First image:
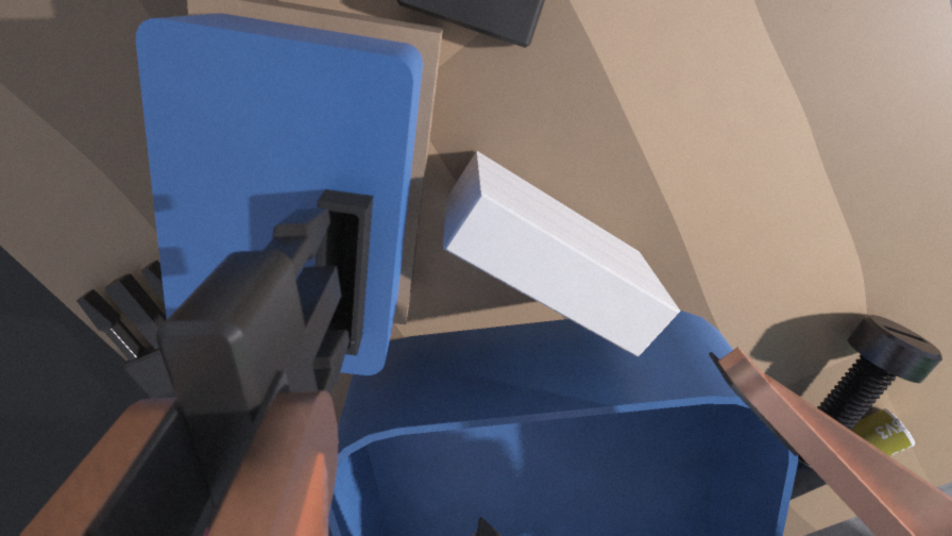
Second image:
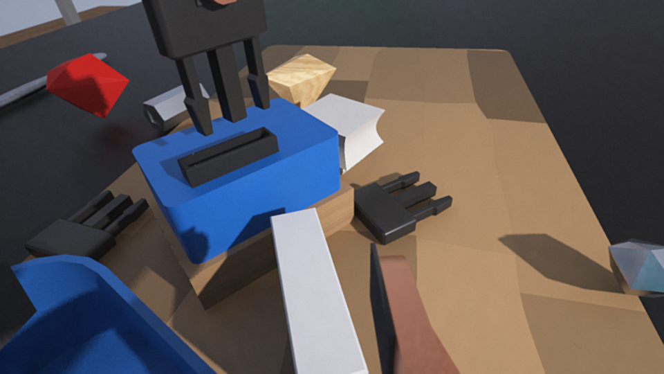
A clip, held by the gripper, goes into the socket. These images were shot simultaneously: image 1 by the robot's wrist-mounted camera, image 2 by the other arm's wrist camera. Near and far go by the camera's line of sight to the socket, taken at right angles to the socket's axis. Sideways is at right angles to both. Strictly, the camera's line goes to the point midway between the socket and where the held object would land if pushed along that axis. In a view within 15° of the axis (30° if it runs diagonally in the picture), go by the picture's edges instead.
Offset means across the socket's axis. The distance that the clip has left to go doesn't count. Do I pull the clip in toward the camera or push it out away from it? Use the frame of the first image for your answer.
Push it out away from the camera, 4.8 mm.
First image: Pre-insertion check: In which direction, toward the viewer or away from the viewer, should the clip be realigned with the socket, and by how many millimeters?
Away from the viewer, 4.8 mm
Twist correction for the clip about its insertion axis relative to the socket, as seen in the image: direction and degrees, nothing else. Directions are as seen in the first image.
clockwise 11°
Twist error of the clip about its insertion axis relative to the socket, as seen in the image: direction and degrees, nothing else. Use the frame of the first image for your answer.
counterclockwise 11°
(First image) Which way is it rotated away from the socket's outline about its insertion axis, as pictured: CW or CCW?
CCW
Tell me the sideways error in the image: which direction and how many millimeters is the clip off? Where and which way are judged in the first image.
Left, 2.9 mm
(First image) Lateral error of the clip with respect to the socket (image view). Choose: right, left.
Left
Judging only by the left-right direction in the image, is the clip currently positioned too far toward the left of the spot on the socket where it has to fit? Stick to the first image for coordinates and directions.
Yes
